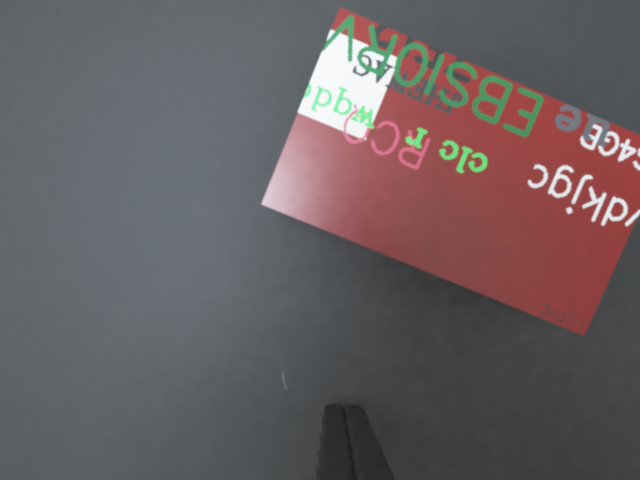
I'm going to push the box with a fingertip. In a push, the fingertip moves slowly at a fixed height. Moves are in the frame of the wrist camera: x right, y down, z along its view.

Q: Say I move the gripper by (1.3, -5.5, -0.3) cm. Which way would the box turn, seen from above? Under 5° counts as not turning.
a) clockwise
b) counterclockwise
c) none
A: a

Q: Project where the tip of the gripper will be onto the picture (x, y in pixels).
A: (390, 212)

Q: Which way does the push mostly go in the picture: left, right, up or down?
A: up
